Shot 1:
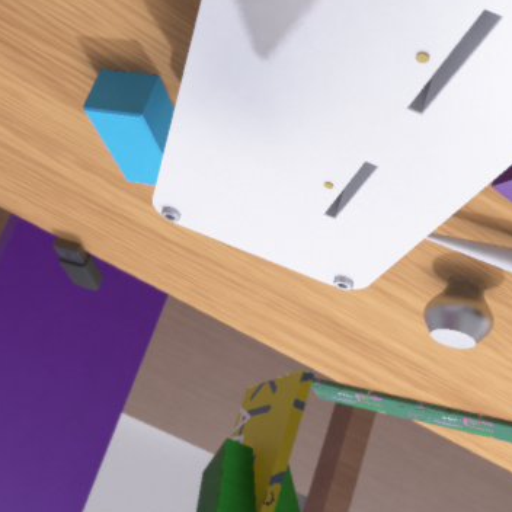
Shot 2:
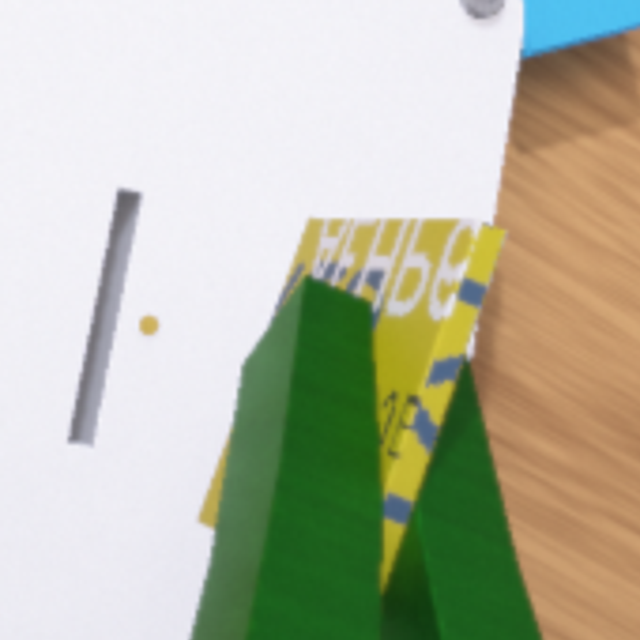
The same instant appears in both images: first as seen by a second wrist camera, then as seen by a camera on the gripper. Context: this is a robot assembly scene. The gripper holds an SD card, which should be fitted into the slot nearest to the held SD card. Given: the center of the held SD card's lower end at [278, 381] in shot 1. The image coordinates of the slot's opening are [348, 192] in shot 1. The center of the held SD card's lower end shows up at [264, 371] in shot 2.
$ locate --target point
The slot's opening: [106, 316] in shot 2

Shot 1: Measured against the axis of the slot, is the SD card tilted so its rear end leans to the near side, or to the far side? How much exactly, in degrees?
0°
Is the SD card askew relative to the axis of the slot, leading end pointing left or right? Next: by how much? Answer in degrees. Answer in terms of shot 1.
1° left
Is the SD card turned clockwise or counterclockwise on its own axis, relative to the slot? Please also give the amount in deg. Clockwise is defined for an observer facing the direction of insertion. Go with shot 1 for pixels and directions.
11° clockwise
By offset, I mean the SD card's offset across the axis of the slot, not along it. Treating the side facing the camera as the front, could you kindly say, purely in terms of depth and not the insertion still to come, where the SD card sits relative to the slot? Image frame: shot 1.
In front of it
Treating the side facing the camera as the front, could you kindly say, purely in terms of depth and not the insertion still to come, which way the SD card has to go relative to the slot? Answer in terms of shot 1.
Toward the back
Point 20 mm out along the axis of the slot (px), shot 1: [320, 279]
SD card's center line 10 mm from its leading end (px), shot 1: [262, 433]
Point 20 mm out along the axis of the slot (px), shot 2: [163, 326]
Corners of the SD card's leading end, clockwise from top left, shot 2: [307, 217], [331, 227], [220, 530], [195, 520]
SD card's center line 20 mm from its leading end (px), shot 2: [358, 394]
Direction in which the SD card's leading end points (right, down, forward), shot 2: [-0.27, 0.14, 0.95]
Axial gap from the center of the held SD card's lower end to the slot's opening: 42.5 mm
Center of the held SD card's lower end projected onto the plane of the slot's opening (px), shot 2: [121, 340]
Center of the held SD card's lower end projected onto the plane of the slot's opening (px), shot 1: [342, 184]
